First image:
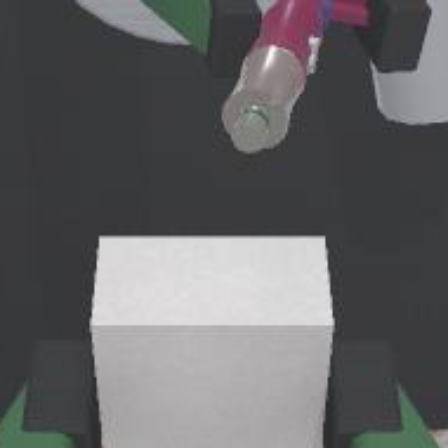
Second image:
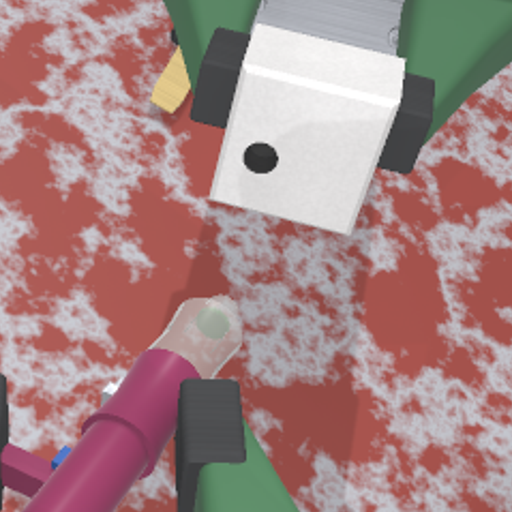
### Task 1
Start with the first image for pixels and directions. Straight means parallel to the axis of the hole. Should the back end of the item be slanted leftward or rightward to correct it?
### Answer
It should be slanted leftward.

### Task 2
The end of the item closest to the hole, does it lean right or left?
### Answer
It leans left.

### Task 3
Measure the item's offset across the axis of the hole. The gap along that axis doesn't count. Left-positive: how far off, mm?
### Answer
0.8 mm
